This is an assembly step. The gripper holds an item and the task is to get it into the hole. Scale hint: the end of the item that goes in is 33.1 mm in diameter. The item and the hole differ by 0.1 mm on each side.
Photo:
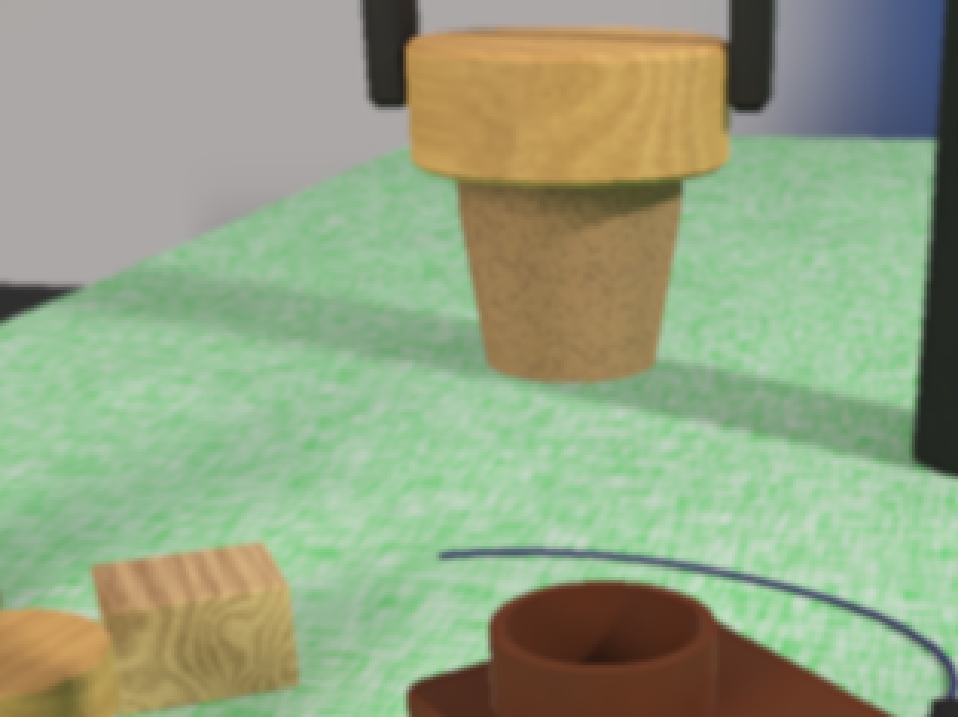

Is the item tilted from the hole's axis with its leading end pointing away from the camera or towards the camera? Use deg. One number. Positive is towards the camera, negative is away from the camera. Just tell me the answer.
0
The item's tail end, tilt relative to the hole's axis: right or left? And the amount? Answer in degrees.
Right, 1°
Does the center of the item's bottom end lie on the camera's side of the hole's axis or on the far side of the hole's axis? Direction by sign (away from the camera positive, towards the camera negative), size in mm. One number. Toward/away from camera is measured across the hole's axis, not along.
-1
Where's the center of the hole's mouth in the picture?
(602, 623)
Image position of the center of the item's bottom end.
(571, 360)
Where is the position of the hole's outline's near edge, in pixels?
(604, 665)
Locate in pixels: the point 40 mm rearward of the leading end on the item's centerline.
(569, 82)
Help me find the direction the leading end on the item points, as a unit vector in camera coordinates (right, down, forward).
[0.00, 0.88, 0.47]
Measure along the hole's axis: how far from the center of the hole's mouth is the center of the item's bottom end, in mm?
45 mm
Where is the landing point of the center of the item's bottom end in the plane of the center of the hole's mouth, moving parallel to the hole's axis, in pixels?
(575, 625)
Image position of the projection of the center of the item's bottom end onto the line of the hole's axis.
(600, 358)
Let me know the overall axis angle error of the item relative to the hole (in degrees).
1°
